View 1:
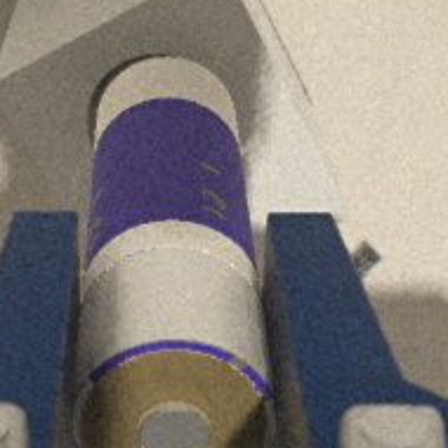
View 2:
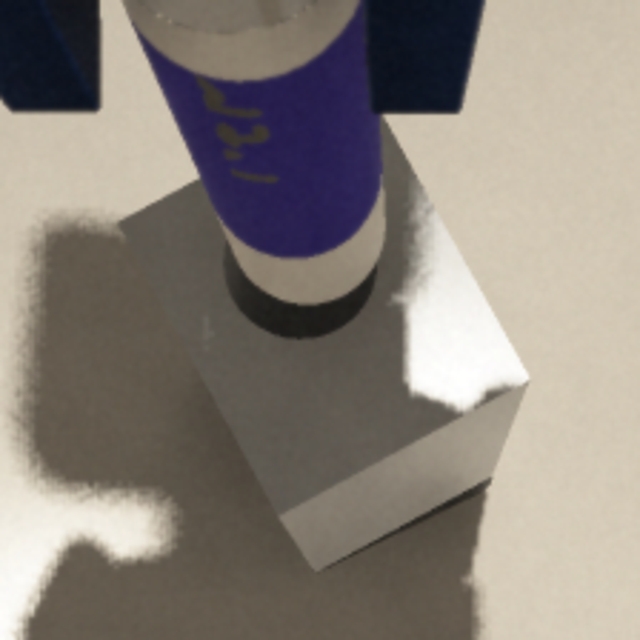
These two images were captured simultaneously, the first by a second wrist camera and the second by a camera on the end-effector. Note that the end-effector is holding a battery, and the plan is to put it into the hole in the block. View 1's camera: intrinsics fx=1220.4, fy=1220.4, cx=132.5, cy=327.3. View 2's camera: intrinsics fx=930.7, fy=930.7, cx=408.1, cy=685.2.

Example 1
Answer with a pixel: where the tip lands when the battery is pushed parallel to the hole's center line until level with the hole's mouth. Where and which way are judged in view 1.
(165, 108)

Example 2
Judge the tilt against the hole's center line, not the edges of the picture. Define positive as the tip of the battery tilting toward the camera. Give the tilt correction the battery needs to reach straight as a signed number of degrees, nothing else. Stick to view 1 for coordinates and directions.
-4

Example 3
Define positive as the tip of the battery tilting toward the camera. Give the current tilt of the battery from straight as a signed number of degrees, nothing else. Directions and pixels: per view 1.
4

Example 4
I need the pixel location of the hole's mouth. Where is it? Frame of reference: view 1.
(155, 121)

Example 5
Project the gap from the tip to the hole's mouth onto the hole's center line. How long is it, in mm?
5 mm

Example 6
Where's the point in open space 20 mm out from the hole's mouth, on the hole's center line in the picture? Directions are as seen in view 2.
(278, 168)

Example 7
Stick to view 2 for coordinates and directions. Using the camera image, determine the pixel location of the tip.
(307, 225)

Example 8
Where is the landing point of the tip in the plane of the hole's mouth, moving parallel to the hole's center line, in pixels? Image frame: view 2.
(311, 248)

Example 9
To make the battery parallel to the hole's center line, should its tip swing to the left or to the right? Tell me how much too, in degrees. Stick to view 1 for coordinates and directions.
0°

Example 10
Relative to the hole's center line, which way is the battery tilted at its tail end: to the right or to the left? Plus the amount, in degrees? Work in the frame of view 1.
0°

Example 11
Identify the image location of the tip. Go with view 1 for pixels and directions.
(166, 122)

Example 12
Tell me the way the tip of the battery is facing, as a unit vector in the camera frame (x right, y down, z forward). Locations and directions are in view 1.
[0.01, -0.55, 0.83]

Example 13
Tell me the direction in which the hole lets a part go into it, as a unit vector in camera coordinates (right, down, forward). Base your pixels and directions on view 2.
[-0.01, 0.02, 1.00]

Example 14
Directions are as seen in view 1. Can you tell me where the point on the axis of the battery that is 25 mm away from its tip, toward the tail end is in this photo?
(168, 211)

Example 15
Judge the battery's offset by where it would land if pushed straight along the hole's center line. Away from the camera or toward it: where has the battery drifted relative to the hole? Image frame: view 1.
Toward it

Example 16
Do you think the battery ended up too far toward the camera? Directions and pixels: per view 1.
Yes

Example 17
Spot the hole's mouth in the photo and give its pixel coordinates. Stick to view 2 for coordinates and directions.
(300, 262)

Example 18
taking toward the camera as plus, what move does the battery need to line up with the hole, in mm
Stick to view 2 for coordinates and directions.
+2 mm

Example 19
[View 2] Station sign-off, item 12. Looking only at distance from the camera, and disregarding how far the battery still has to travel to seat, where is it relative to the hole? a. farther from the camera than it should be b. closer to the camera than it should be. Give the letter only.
a
